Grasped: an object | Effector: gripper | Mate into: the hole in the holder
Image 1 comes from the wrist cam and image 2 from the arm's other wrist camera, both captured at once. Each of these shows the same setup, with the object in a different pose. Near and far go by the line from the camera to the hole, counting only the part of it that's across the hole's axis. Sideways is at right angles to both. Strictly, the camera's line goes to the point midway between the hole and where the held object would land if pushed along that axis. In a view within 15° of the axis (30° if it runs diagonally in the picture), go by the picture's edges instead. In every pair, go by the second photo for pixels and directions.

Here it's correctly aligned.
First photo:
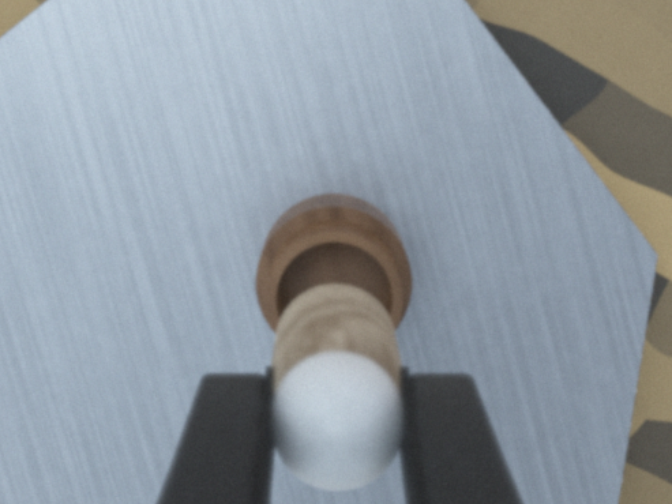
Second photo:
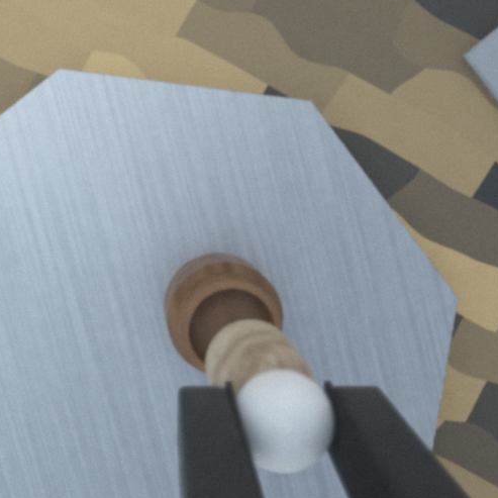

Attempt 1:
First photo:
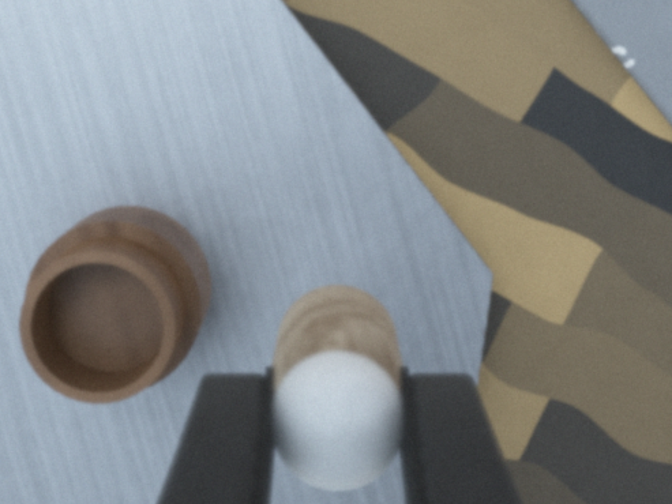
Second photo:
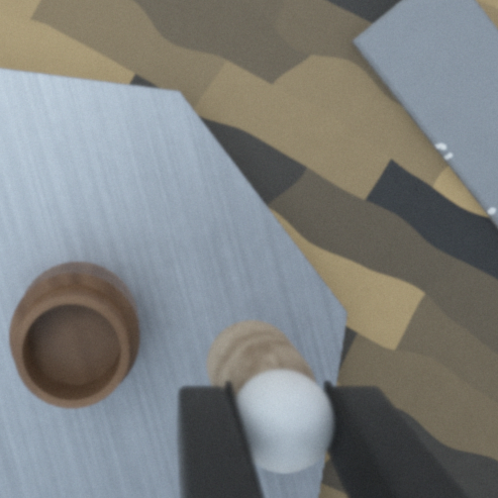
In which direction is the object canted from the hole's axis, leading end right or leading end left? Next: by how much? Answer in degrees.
0°

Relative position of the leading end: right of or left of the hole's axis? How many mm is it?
28.3 mm right

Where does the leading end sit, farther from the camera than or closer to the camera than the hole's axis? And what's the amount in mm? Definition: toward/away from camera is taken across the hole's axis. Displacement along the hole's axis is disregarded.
6.5 mm farther

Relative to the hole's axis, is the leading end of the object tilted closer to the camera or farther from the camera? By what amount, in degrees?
0°
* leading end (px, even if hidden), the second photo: (250, 363)
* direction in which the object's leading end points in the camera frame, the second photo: [0.01, -0.09, 1.00]

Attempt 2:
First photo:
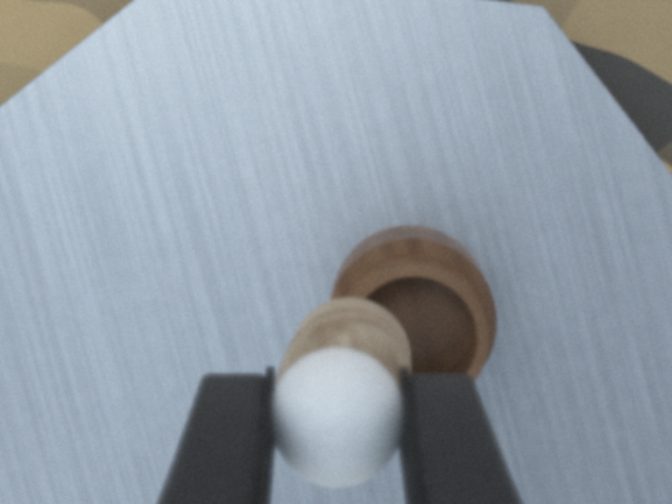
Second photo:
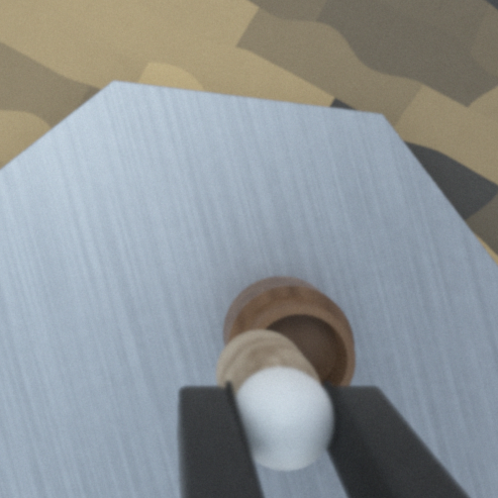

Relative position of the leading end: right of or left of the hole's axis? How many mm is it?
6.7 mm left

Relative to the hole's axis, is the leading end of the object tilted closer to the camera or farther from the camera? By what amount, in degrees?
3° farther
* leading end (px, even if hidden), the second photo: (260, 373)
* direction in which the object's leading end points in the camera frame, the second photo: [0.07, -0.02, 1.00]

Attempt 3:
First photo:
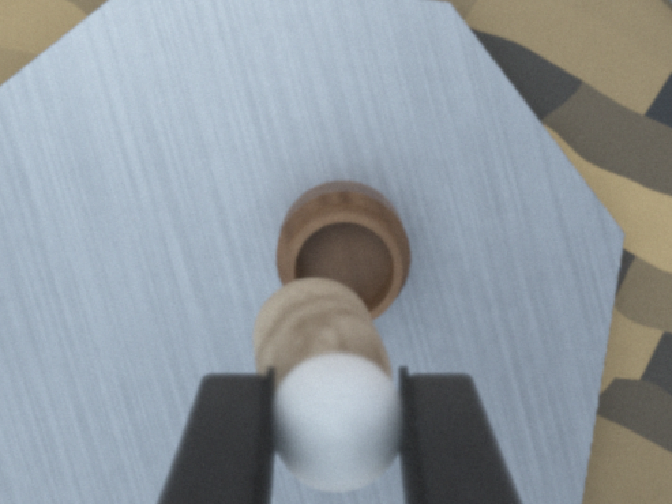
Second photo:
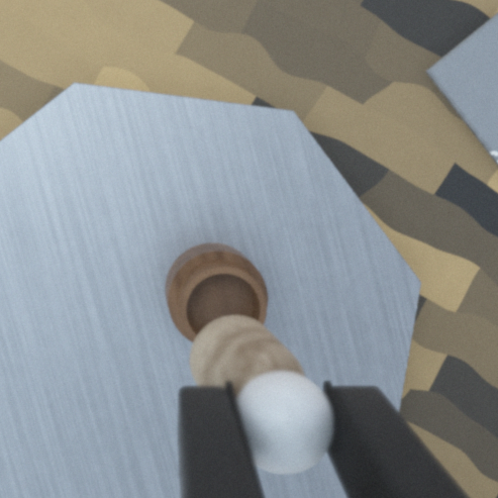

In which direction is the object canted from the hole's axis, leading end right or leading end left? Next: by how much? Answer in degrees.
6° left

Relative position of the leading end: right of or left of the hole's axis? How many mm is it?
4.5 mm left

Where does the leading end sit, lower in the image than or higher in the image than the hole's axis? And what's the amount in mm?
3.2 mm higher

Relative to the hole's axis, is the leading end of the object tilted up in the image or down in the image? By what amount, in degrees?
1° up
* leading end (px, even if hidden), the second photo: (232, 357)
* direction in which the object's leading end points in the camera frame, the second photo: [-0.10, -0.13, 0.99]
